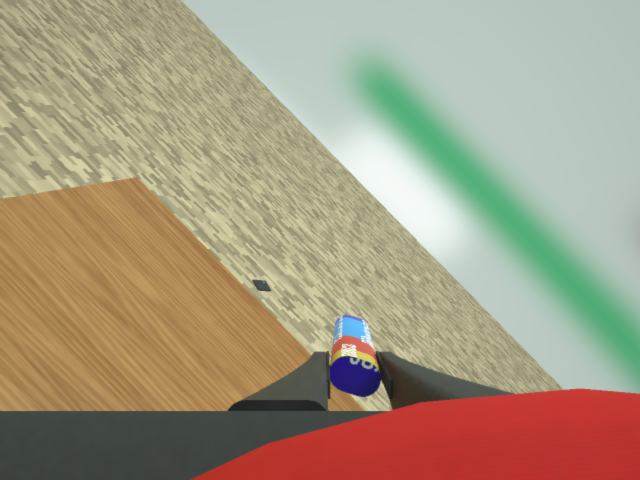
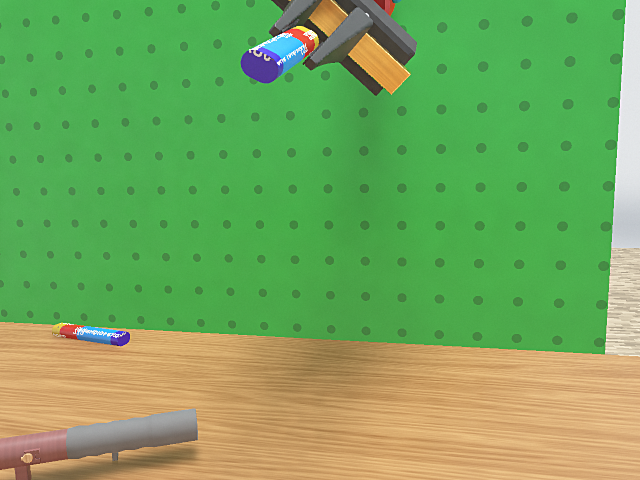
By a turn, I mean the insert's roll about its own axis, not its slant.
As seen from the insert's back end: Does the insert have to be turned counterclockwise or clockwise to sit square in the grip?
counterclockwise
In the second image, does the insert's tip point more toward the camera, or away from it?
toward
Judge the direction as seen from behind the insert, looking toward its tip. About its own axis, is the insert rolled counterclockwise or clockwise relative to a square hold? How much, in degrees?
clockwise, 17°
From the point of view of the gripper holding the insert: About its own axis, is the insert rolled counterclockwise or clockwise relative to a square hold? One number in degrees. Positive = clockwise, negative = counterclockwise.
17
